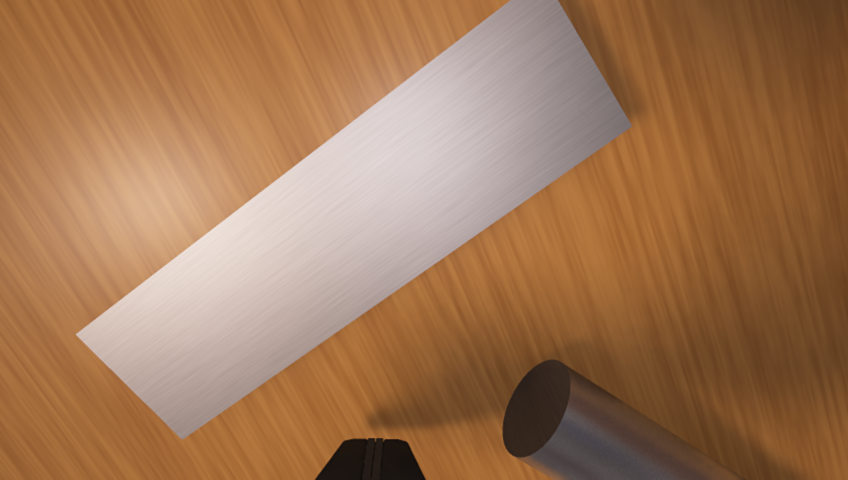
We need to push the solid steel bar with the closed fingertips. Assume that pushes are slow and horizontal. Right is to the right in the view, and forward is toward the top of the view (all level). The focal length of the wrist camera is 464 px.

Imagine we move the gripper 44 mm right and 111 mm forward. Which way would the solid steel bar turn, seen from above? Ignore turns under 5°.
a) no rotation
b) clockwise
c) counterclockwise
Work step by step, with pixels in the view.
The push goes from (375, 445) to (532, 80).
In the view, it goes mostly up.
The center of mass is at (346, 226).
The push's line passes right of the center of mass.
Pushing up, right of the center of mass, turns it counterclockwise.
Answer: c

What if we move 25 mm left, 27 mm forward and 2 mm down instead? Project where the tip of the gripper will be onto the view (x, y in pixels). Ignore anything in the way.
(291, 367)
